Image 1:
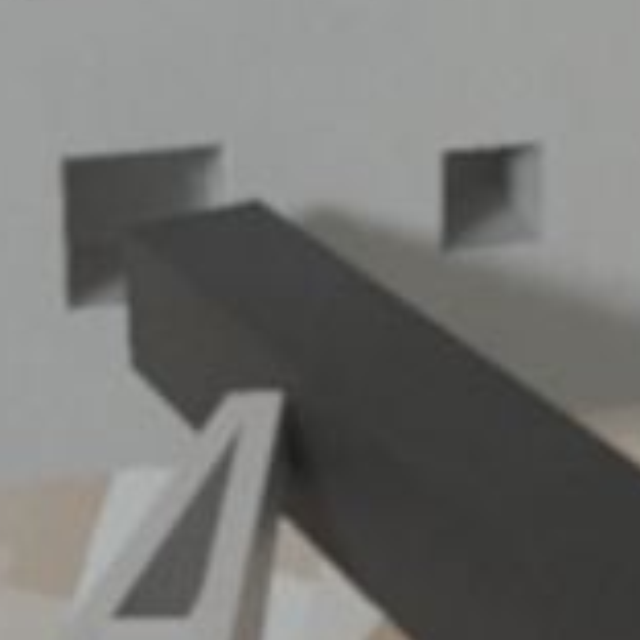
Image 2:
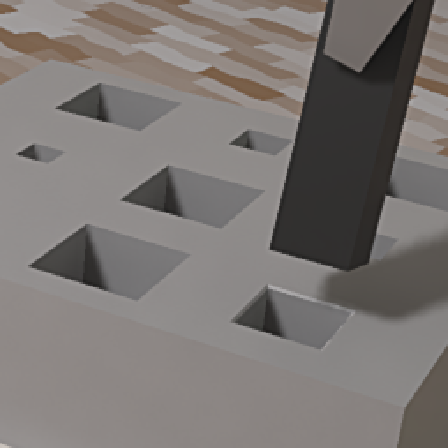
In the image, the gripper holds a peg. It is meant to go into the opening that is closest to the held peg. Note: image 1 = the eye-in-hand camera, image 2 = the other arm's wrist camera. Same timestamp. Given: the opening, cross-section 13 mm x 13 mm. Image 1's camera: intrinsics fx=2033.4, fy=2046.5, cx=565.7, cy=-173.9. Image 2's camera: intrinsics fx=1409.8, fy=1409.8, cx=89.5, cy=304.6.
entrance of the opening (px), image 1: [147, 228]
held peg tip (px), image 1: [194, 281]
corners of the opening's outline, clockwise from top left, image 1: [63, 159], [224, 146], [228, 295], [69, 311]
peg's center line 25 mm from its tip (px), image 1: [335, 397]
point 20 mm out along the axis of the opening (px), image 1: [168, 324]
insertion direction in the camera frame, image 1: [-0.27, -0.16, 0.95]
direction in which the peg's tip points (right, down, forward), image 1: [-0.54, -0.14, 0.83]
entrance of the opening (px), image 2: [293, 316]
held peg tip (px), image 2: [319, 256]
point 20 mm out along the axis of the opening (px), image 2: [313, 186]
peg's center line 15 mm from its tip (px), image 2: [345, 152]
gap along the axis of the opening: 8.7 mm
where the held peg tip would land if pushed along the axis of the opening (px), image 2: [310, 310]
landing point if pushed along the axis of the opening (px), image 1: [184, 242]

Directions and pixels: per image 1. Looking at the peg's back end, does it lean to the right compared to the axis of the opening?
yes

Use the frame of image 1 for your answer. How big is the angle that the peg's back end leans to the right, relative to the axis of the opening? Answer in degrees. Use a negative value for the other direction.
+17

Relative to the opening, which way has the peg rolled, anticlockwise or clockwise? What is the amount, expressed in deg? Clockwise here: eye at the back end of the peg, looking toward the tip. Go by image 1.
anticlockwise, 1 degree

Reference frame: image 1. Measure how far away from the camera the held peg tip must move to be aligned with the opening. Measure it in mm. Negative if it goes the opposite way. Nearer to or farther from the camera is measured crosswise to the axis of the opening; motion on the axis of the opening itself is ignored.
-2.0

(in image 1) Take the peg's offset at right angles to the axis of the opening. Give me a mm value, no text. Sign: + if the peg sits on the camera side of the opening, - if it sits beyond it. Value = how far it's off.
-2.0

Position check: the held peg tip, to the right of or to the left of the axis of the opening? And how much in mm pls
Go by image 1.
right, 2.6 mm

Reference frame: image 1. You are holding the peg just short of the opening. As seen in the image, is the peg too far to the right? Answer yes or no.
Yes

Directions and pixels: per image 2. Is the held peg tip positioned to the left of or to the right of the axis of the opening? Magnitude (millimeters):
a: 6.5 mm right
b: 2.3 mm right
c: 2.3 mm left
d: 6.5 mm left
b

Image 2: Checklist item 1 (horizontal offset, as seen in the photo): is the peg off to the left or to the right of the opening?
Right
